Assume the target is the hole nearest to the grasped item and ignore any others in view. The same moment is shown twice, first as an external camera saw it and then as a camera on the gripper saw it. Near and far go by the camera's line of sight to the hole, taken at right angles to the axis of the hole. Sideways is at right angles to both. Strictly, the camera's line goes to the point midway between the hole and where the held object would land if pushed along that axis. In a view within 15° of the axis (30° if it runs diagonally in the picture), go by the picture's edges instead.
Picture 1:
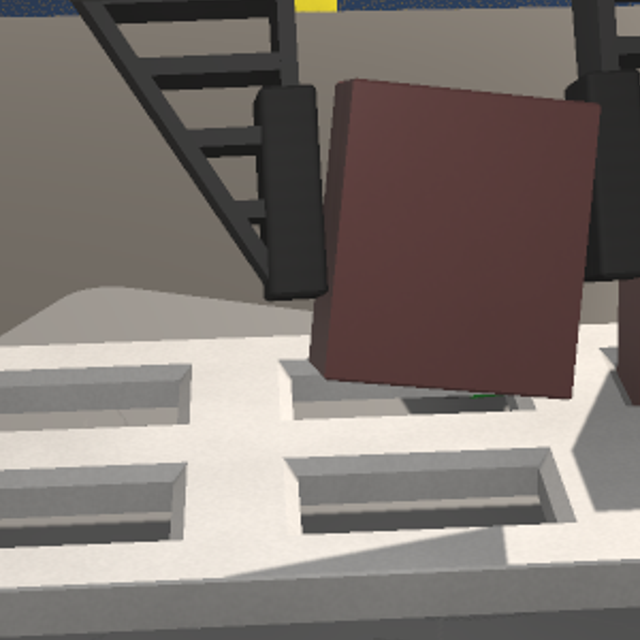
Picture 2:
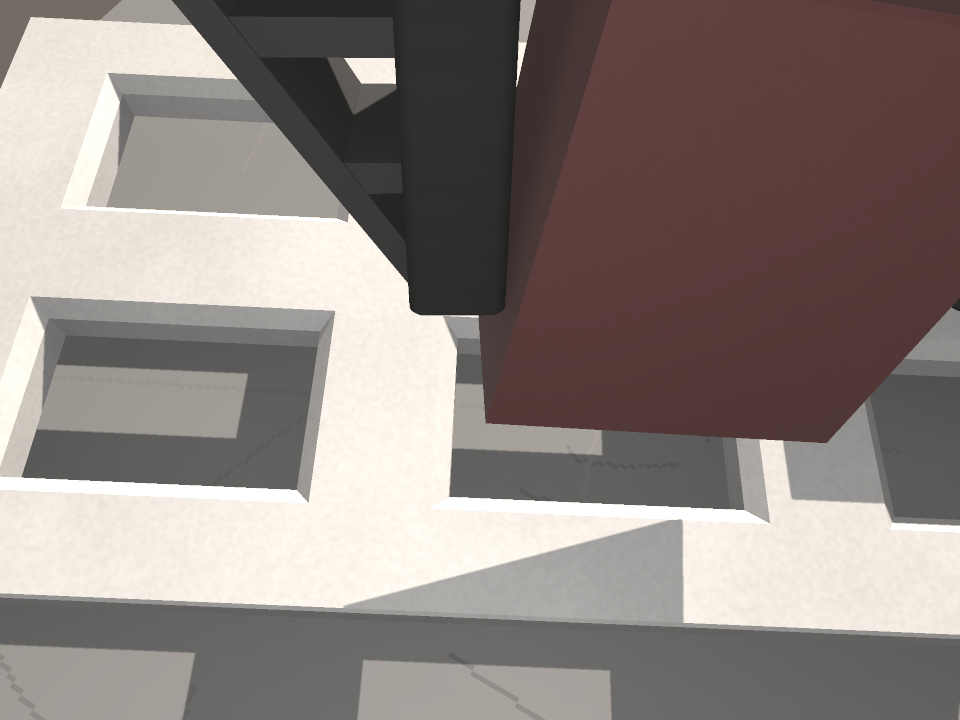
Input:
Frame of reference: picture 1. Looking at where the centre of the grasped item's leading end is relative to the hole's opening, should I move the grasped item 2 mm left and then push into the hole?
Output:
No. Swing the grasped item's rear end 6 degrees left and 16 degrees towards the camera, pivoting on its bottom. Twist it 4 degrees clockwise, as seen from its rear end. Then make that move, and push it straight in.
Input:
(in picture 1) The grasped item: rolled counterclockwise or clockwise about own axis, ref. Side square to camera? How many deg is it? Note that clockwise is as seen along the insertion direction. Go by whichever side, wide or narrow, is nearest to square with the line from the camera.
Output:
10 degrees counterclockwise
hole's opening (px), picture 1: (424, 489)
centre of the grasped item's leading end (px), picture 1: (436, 381)
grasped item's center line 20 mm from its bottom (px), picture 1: (450, 235)
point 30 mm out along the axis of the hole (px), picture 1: (422, 284)
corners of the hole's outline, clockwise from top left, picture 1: (297, 463), (538, 453), (560, 516), (302, 528)
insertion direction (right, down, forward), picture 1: [0.01, 0.96, 0.27]
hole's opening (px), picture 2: (597, 413)
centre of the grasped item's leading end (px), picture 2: (641, 356)
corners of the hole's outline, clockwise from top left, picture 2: (457, 330), (730, 343), (750, 505), (448, 492)
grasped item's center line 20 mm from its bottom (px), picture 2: (722, 196)
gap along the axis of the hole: 16 mm
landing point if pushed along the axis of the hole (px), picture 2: (611, 413)
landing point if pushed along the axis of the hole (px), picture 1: (437, 488)
